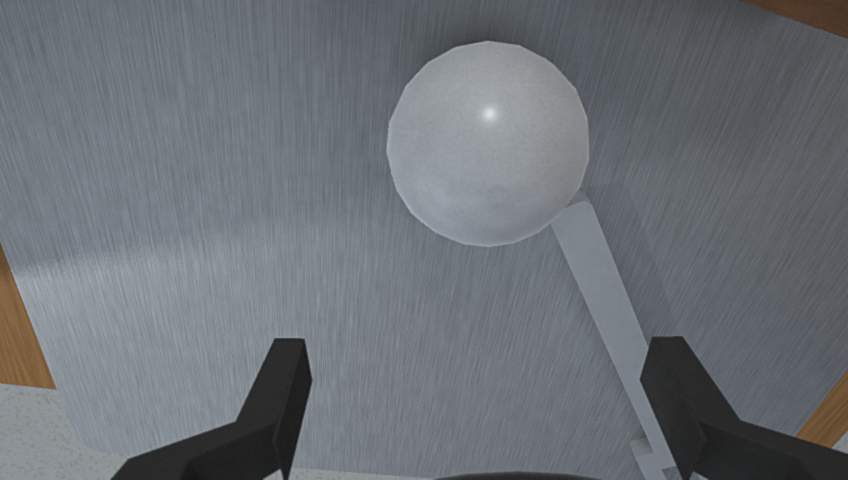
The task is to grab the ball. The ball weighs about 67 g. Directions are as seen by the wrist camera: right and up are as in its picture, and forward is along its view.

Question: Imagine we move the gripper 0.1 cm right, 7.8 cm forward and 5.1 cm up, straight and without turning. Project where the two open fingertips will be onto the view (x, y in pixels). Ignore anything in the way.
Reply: (354, 184) and (563, 182)

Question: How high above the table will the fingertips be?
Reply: -0.4 cm

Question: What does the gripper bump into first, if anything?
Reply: The wrench

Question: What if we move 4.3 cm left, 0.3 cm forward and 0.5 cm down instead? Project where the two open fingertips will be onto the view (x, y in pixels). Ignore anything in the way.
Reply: (135, 377) and (463, 376)
